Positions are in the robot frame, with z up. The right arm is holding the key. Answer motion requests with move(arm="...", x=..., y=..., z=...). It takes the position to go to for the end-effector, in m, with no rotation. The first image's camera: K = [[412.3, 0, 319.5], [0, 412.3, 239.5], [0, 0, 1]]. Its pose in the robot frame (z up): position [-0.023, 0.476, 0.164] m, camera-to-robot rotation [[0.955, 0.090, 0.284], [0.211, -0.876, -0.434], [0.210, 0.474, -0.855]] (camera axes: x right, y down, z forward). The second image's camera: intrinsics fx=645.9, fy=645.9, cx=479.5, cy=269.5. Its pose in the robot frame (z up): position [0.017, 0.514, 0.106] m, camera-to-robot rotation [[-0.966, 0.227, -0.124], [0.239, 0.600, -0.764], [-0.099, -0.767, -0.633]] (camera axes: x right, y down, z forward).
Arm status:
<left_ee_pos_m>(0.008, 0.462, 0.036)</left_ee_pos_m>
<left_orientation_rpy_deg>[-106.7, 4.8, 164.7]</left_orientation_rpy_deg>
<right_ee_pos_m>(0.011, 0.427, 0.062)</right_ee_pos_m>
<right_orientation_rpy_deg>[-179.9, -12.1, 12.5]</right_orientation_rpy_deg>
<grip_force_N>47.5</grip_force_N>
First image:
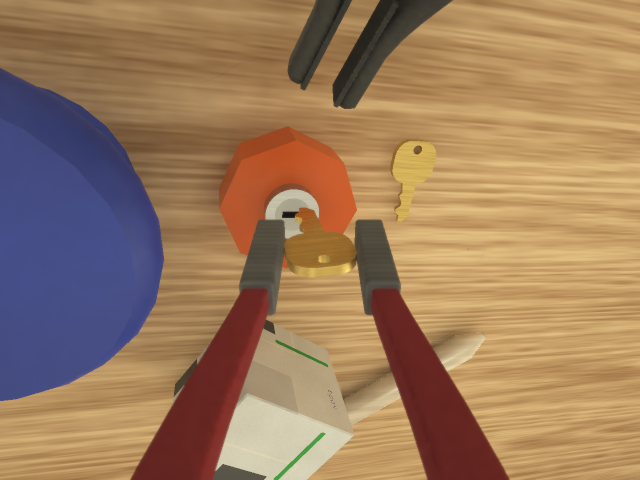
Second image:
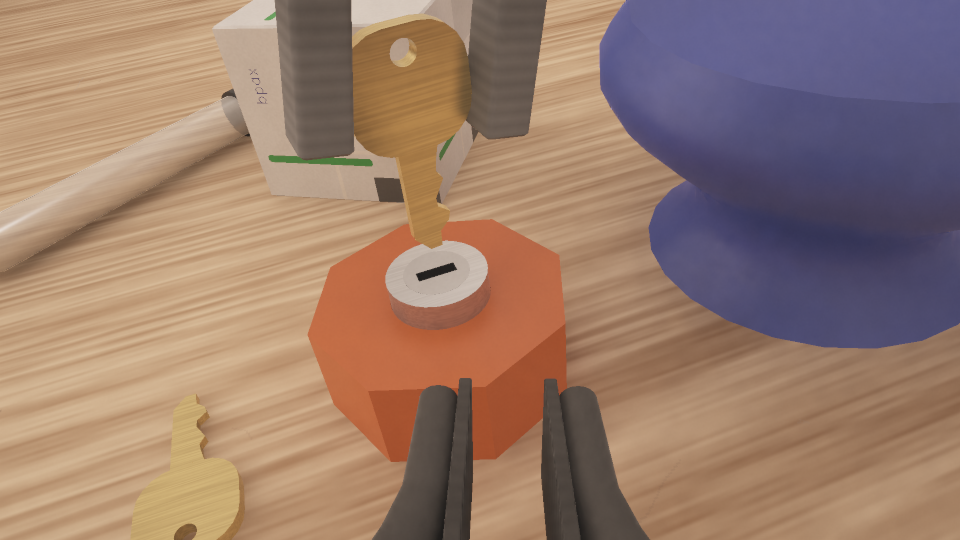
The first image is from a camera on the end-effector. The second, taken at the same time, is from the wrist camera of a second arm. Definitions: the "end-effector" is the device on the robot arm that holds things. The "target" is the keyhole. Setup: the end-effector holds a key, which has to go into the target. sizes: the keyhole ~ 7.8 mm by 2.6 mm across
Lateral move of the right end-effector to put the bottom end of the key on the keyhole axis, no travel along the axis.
move(arm="right", x=0.011, y=0.420, z=0.062)
